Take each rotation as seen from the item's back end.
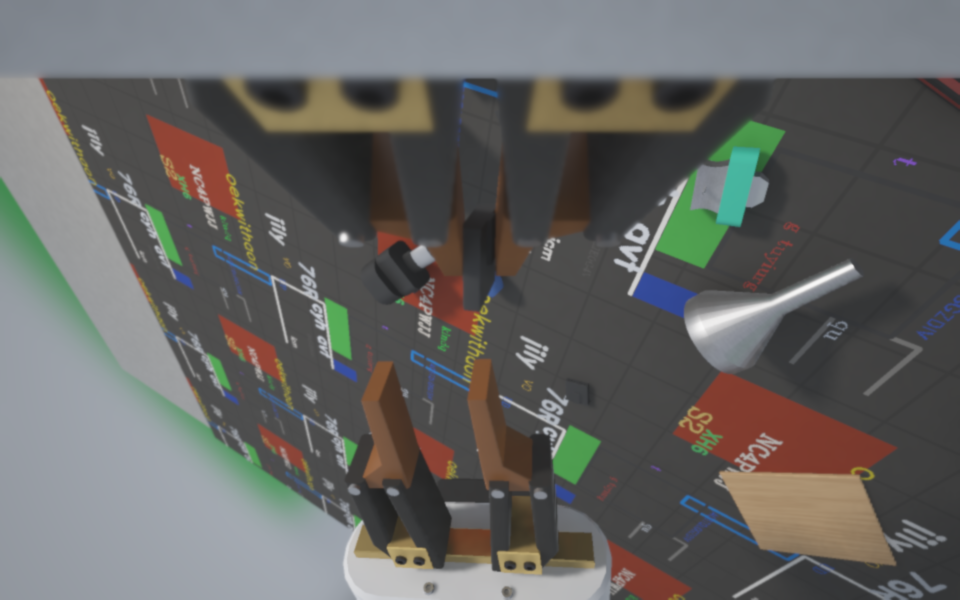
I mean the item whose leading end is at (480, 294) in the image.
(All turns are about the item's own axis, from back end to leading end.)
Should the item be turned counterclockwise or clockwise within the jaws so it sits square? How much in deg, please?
Counterclockwise, 13 degrees
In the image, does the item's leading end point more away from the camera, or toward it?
Away
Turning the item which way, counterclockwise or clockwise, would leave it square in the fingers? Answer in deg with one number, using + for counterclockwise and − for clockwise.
13
